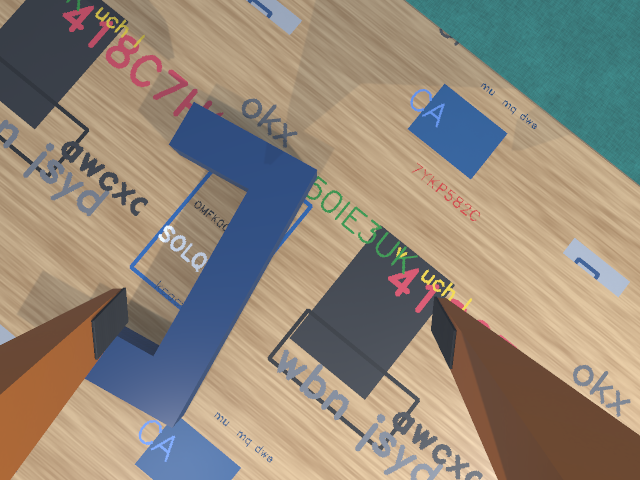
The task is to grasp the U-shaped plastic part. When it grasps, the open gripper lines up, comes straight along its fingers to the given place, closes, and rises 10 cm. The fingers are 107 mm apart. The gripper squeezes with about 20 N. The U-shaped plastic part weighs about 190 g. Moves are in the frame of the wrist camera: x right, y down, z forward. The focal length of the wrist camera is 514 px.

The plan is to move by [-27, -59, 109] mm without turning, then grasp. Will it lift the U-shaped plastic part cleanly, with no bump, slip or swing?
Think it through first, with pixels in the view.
Open fingertips: [152, 175] and [342, 182]
Their height above the table: 33 mm
Way in: clear.
Between the pads: nothing. They close 5 mm short of it.
Answer: No

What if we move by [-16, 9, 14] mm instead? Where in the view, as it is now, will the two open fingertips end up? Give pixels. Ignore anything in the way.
[99, 325] and [381, 332]

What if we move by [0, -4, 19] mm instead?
[146, 288] and [421, 296]

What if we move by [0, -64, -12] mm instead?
[113, 114] and [440, 125]

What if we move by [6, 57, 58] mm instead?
[188, 412] and [419, 418]

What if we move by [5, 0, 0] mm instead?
[141, 304] and [446, 313]

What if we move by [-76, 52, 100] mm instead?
[57, 376] and [254, 381]

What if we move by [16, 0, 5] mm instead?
[178, 302] and [473, 311]

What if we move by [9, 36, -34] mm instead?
[112, 446] and [487, 455]
